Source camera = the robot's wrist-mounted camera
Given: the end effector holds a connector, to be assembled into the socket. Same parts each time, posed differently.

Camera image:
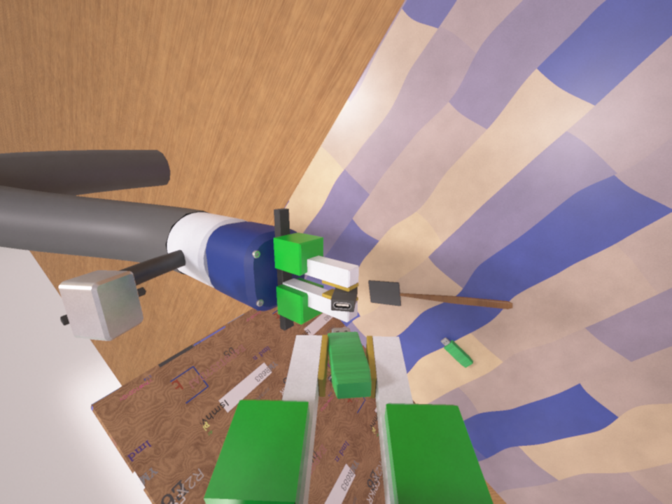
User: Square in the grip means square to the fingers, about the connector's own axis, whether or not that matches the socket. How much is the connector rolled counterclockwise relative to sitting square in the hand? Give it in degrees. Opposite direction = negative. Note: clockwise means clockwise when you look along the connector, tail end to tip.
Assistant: -1
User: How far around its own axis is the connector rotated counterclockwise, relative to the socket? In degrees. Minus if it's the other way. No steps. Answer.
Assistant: 0
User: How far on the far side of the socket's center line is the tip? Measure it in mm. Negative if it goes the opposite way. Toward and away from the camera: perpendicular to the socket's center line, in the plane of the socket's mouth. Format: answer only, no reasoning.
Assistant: -0.6
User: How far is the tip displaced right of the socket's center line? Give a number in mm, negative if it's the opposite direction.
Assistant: 2.5
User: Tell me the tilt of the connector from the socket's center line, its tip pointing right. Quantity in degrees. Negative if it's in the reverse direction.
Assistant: -14
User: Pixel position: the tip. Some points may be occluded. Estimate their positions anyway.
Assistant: [340, 330]
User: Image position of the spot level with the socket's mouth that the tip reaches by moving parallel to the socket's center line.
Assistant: [347, 306]
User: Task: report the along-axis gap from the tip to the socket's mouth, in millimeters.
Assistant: 23.6 mm

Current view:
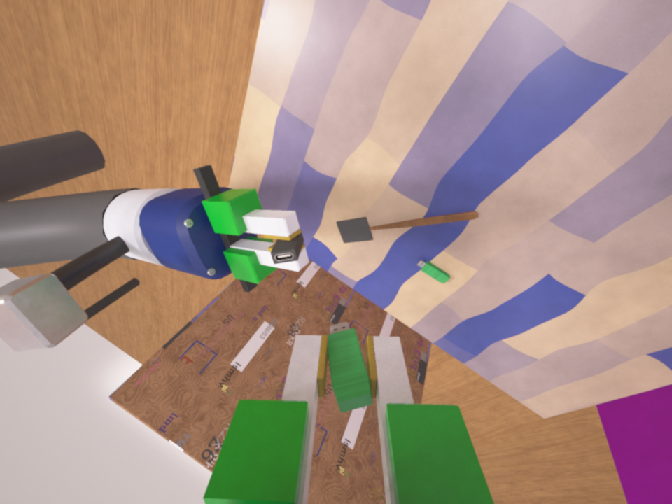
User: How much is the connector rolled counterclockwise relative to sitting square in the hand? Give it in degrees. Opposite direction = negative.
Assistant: 11
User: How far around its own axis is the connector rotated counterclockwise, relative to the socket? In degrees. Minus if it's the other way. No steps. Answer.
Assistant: 1
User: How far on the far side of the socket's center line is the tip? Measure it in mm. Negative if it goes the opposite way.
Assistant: 13.2
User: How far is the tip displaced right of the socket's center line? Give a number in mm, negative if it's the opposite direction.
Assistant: 31.7
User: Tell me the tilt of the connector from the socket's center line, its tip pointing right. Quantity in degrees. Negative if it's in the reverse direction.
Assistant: -9
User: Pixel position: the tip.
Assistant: [339, 325]
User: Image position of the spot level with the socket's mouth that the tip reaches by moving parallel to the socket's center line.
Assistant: [340, 290]
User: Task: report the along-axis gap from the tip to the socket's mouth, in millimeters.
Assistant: 26.5 mm

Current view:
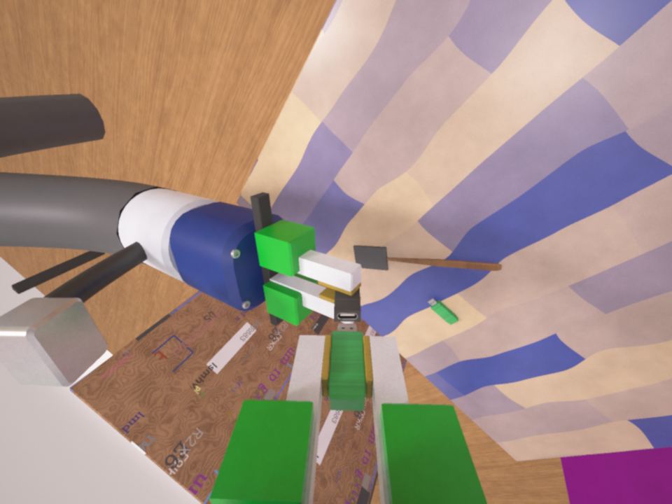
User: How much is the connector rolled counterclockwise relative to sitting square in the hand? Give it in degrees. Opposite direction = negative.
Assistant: 0
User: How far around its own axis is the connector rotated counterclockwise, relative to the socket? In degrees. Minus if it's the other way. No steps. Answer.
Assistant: 0
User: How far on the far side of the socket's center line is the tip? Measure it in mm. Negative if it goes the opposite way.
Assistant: 0.0
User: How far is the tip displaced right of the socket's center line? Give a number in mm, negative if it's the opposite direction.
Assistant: 0.0
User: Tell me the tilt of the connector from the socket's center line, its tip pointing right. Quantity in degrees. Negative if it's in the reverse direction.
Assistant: 0
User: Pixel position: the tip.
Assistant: [347, 325]
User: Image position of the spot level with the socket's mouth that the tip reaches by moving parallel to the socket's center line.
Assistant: [347, 316]
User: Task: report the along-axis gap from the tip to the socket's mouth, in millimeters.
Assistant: 5.9 mm

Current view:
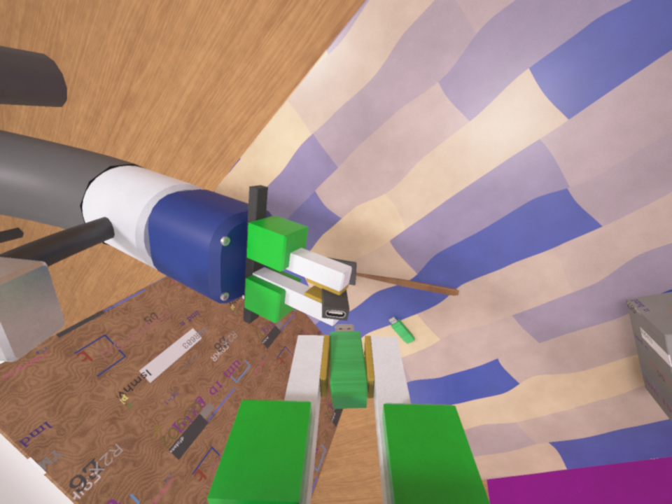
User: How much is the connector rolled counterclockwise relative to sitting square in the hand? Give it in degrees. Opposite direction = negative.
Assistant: 0
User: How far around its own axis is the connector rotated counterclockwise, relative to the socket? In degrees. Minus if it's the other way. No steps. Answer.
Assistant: 11
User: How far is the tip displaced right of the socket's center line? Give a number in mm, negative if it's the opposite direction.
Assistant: 3.5
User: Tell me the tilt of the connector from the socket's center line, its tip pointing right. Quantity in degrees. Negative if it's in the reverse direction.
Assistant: 2
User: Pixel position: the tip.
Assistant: [344, 325]
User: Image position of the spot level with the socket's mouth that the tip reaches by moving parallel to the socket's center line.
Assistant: [342, 313]
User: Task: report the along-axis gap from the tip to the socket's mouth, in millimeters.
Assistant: 9.2 mm

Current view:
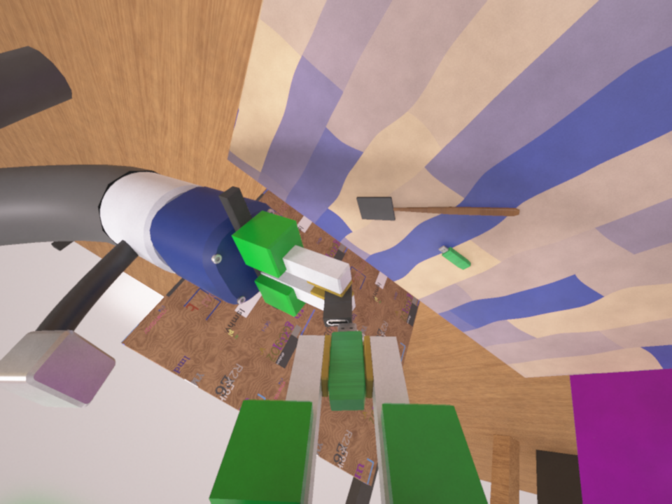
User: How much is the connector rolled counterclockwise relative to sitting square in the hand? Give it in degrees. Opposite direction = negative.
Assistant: 5
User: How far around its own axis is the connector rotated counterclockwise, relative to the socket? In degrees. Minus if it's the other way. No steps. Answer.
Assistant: -2
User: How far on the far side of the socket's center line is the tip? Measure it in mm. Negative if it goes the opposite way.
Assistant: 1.3
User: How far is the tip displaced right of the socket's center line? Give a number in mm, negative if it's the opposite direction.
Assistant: 4.2
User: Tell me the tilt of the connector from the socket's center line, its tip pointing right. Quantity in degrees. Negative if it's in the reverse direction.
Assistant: 0
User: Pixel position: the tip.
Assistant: [347, 325]
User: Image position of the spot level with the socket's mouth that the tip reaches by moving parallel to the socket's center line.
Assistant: [347, 324]
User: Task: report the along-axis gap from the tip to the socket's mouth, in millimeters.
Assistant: 0.5 mm

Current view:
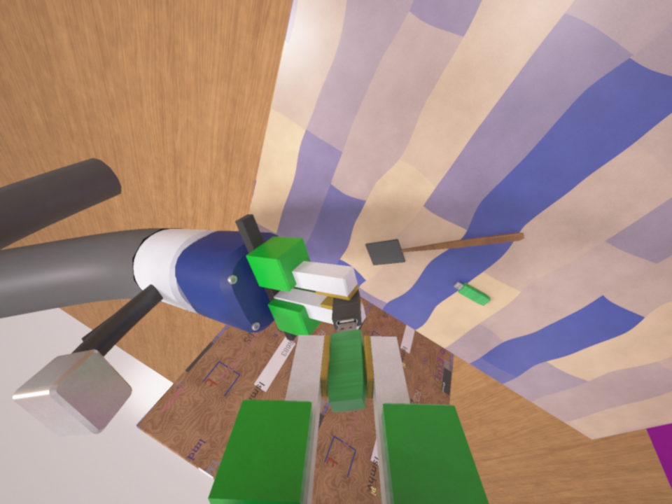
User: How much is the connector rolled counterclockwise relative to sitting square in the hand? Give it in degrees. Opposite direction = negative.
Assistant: 13
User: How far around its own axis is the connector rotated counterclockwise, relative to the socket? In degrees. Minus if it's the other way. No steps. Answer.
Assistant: 0
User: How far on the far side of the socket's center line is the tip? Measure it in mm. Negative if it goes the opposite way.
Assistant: 0.2
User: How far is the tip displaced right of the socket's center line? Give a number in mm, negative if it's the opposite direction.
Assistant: 0.2
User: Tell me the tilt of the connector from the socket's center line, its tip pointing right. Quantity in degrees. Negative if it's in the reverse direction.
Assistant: 0
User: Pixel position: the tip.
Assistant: [347, 324]
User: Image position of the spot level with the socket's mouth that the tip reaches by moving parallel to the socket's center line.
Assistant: [347, 322]
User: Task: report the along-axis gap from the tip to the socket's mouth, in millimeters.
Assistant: 1.4 mm
